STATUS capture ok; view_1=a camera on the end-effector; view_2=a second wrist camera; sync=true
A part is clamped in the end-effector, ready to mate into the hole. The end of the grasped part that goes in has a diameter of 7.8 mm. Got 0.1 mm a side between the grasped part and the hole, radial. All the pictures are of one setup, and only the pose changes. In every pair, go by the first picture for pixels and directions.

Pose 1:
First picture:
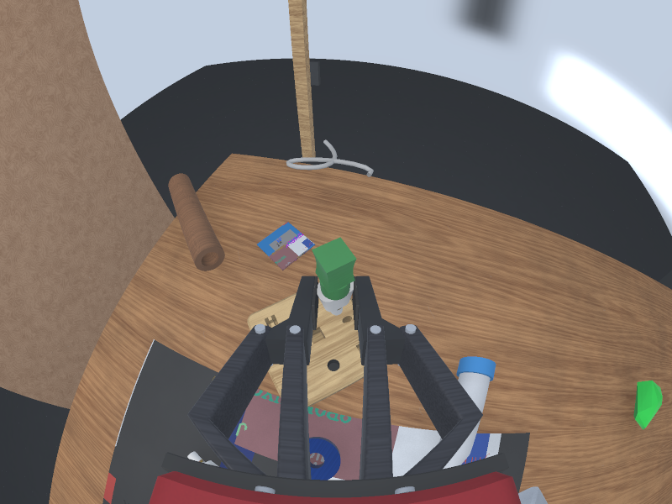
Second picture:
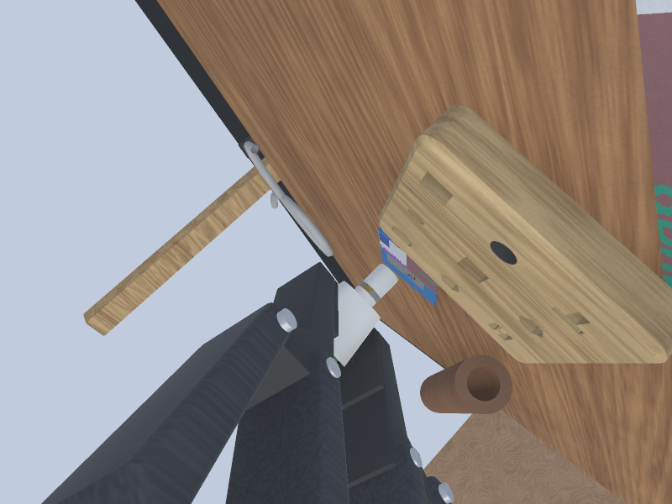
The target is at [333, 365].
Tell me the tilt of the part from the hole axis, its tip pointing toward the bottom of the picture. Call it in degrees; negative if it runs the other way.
2
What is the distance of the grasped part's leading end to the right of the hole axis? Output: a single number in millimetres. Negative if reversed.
2
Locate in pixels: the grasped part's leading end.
[336, 310]
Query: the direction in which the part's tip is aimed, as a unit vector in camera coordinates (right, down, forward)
[0.02, 0.60, 0.80]

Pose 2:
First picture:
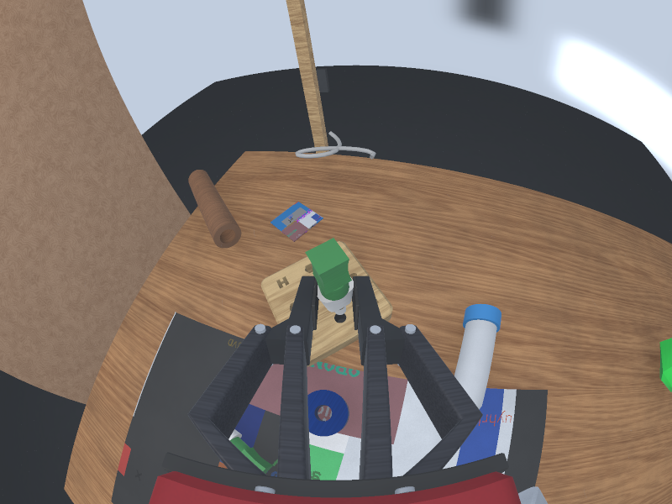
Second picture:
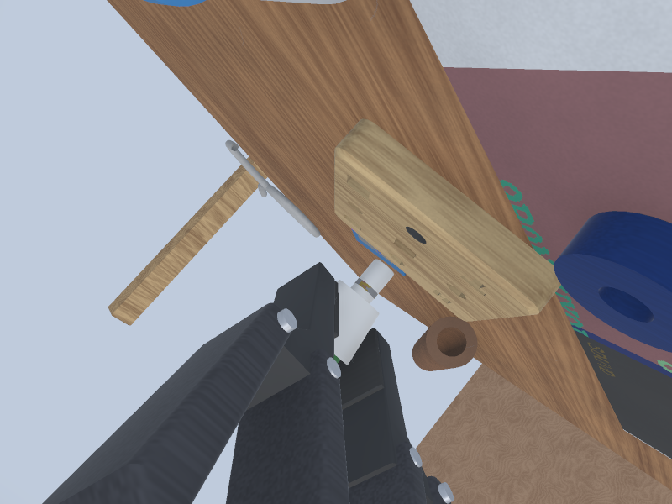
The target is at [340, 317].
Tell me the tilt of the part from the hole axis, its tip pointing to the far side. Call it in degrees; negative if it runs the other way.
0
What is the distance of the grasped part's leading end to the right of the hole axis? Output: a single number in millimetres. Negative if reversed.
1
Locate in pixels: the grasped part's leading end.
[340, 309]
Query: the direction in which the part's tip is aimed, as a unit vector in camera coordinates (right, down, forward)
[0.11, 0.59, 0.80]

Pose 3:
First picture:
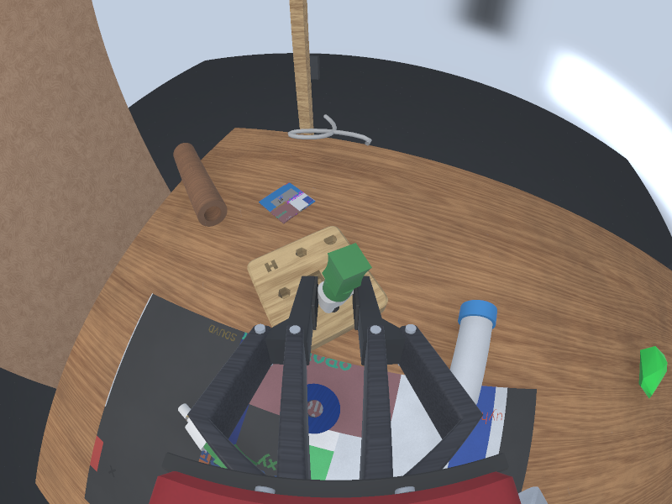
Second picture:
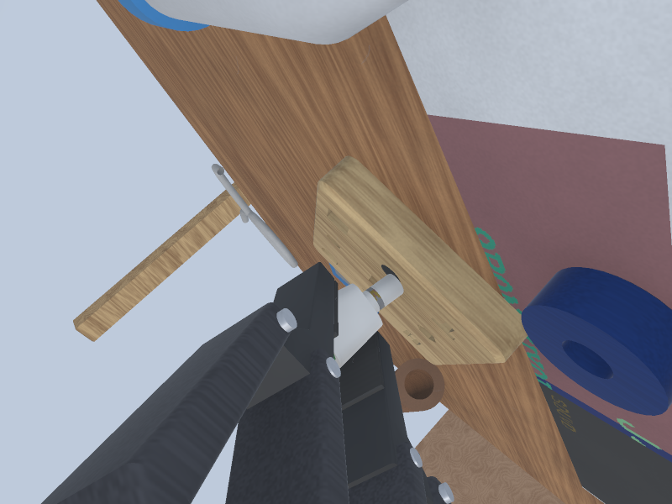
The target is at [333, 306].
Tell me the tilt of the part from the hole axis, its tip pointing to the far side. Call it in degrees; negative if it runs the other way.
2
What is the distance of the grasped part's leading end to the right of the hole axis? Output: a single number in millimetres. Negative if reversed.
-3
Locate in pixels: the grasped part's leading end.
[328, 307]
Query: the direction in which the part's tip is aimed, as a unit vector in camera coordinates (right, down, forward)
[-0.19, 0.53, 0.83]
